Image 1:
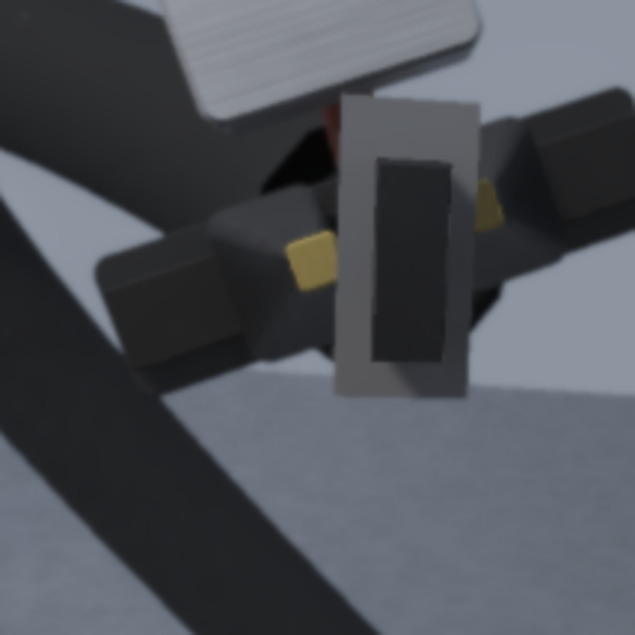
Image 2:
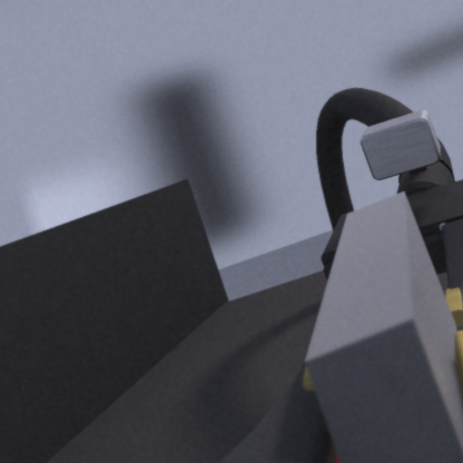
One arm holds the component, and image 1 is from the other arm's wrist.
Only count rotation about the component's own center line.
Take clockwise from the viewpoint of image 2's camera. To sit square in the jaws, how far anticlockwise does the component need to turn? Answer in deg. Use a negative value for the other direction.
-21
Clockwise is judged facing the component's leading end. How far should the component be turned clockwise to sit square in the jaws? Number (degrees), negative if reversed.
-21
